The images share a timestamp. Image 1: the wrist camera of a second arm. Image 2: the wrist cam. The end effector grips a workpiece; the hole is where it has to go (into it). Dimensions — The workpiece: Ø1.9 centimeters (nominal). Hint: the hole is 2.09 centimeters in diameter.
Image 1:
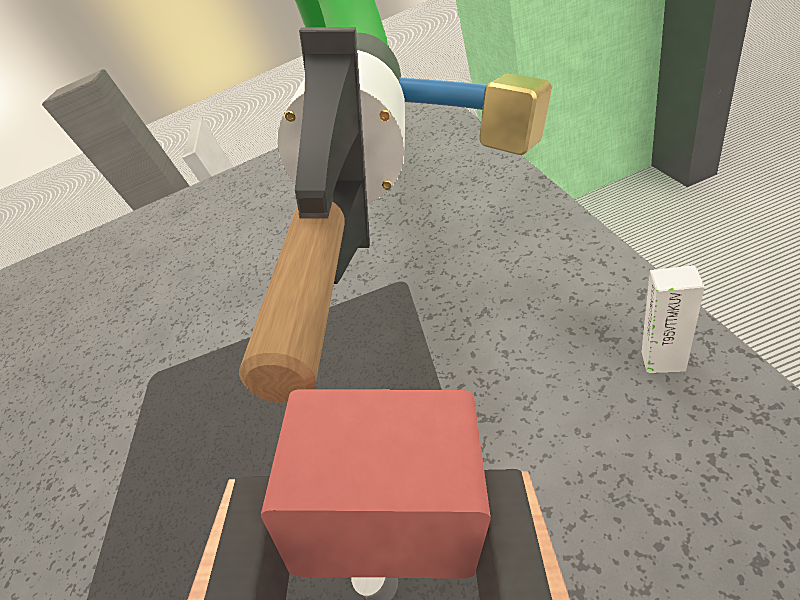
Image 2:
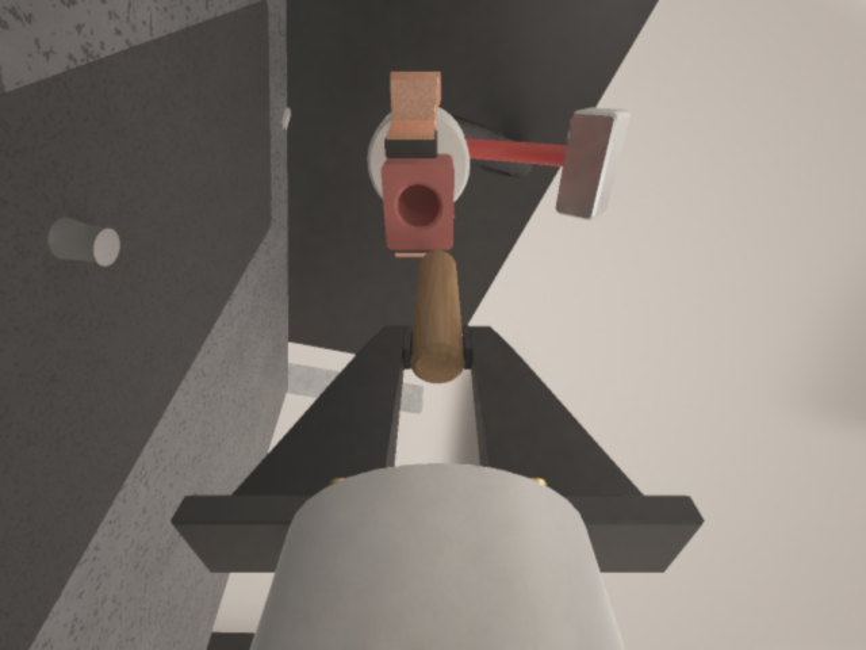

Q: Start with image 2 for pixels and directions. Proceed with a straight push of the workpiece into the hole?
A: Not yet. Shift the workpiece 11 mm left and 27 mm towards the camera. Then push it straight in.
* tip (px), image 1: (276, 384)
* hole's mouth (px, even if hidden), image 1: (389, 433)
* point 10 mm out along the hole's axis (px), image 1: (390, 399)
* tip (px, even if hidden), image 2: (437, 265)
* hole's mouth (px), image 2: (418, 207)
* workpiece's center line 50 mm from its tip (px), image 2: (437, 320)
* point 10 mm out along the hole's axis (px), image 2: (417, 213)
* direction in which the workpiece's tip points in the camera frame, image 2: [0.00, -0.58, 0.82]
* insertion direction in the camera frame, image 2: [0.00, -0.57, 0.82]
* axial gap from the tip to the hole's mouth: 8 mm
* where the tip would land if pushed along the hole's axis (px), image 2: (437, 259)
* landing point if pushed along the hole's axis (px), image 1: (269, 410)
